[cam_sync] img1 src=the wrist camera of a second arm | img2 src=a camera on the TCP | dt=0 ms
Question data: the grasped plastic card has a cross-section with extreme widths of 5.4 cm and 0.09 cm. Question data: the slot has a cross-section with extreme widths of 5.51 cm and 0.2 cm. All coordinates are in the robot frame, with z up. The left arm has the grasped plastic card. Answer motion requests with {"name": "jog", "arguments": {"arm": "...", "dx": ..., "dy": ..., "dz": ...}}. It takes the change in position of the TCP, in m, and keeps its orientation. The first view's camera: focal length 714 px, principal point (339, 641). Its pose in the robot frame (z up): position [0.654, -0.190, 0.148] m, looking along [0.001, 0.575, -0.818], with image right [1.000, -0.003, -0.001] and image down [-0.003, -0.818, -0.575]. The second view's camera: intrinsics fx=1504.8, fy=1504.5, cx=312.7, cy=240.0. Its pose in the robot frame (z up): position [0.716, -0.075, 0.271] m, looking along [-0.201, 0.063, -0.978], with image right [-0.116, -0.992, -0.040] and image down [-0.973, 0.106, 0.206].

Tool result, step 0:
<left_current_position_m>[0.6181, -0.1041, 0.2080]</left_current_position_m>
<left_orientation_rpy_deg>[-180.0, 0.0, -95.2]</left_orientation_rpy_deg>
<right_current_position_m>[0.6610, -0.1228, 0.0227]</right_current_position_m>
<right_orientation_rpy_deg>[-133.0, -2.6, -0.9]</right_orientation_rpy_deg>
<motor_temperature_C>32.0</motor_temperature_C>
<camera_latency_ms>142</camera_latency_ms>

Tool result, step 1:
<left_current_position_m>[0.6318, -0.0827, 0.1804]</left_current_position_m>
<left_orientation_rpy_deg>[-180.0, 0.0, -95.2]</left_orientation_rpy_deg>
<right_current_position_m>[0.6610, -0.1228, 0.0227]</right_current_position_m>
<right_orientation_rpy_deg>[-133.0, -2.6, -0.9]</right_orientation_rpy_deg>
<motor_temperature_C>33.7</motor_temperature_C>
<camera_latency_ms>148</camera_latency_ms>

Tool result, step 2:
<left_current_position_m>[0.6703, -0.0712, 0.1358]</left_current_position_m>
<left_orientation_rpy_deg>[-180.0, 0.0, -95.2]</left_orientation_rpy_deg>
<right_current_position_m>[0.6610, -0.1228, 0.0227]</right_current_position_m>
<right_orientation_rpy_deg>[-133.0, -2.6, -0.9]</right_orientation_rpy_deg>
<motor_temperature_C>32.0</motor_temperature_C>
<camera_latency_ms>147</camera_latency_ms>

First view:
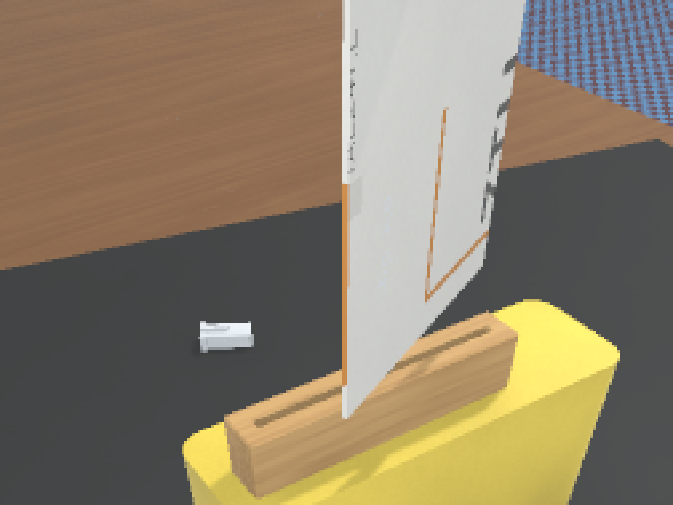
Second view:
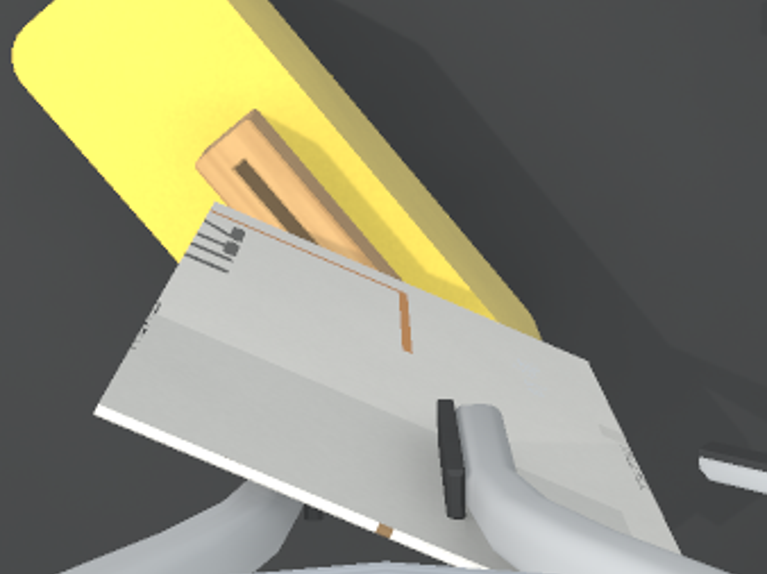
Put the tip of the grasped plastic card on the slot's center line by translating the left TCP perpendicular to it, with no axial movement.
{"name": "jog", "arguments": {"arm": "left", "dx": -0.0064, "dy": 0.0053, "dz": 0.0000}}
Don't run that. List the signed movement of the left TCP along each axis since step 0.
[0.0522, 0.0329, -0.0722]
